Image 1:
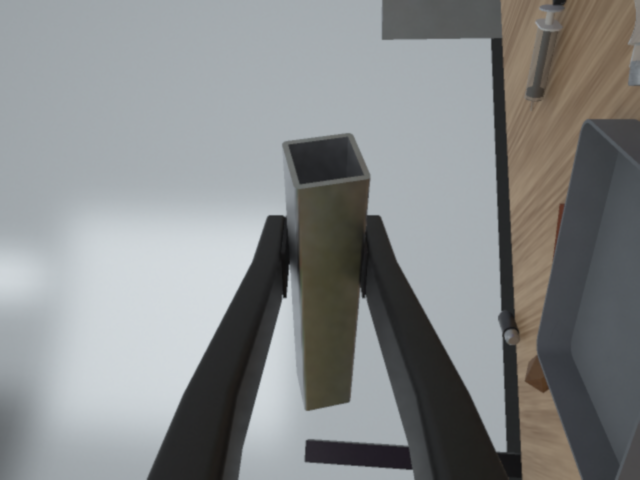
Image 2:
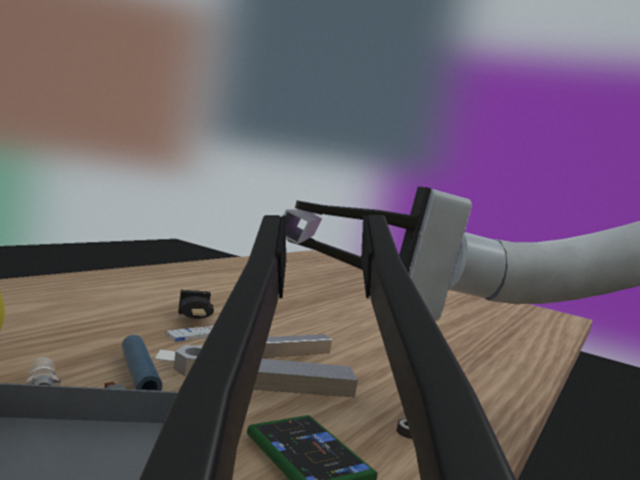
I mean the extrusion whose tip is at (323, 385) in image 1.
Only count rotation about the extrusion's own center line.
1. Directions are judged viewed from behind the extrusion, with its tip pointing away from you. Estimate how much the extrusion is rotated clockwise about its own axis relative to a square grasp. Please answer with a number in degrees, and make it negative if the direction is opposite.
-12
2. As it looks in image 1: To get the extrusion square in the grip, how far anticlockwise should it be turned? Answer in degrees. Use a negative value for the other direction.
-12
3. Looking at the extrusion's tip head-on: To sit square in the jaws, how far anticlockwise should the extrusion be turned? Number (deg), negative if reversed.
+12
